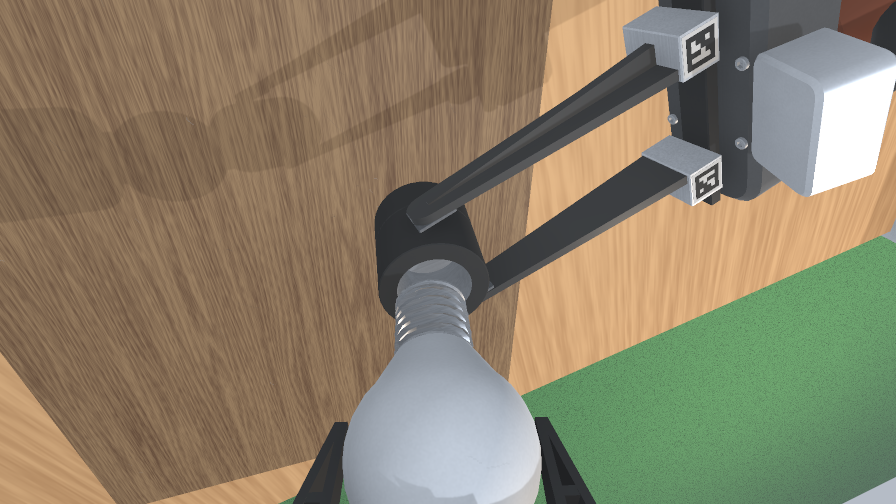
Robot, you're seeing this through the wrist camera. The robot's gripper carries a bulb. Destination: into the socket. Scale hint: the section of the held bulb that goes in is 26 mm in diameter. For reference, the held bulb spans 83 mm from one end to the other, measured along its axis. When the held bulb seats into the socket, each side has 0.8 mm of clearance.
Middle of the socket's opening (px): (434, 289)
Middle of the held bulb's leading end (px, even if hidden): (430, 304)
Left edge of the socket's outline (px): (397, 296)
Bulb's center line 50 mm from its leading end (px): (440, 430)
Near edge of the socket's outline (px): (429, 260)
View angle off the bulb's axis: 43.8 degrees
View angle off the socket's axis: 42.3 degrees
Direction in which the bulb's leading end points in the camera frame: [-0.08, -0.61, 0.79]
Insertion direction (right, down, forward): [-0.16, -0.60, 0.79]
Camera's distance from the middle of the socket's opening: 17.2 cm
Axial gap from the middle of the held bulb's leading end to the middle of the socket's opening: 4 mm
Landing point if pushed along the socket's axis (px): (429, 296)
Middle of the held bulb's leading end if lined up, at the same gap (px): (436, 297)

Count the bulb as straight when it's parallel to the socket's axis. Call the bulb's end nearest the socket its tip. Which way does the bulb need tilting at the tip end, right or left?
Left

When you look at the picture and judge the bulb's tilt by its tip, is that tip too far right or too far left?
The tip is too far right.

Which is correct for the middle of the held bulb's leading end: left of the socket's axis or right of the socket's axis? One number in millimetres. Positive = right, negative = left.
-3

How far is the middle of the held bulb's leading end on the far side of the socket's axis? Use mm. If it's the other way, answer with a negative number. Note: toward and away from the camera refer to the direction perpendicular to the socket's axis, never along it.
3
